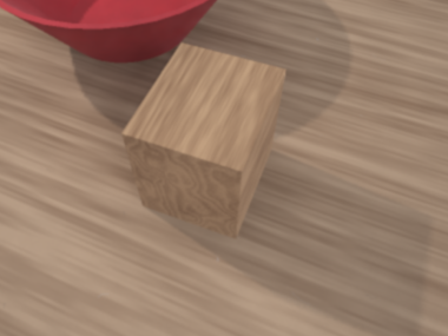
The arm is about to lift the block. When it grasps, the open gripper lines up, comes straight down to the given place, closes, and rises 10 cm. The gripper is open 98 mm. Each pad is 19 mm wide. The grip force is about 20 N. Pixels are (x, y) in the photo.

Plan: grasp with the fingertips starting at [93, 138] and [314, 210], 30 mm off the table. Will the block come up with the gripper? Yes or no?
Yes
